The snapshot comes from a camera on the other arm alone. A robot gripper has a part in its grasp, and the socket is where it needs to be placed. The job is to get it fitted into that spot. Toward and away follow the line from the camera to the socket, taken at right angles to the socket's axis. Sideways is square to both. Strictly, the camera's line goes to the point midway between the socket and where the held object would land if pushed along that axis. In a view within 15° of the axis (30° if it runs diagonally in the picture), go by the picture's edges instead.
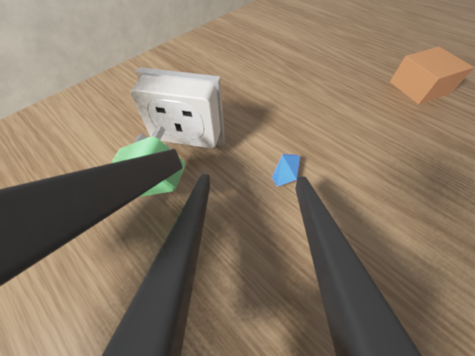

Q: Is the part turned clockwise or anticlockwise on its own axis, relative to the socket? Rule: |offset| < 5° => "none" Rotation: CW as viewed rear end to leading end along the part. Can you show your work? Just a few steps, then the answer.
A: Across its leading end, its midline runs from [149, 130] to [171, 150]
Matched to the socket, that would run from [156, 129] to [164, 150]
So it's rolled about 32° anticlockwise
Final answer: anticlockwise

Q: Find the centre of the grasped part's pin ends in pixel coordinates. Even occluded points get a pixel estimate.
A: [160, 140]

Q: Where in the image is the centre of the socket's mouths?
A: [176, 121]

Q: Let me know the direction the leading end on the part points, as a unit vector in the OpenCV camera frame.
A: [0.21, -0.82, 0.53]

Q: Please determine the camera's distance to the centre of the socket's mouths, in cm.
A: 20.4 cm

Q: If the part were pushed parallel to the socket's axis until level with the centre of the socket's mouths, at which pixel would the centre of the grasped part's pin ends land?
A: [172, 118]

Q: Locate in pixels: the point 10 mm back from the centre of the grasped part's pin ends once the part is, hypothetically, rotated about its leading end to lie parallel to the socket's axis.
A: [155, 150]
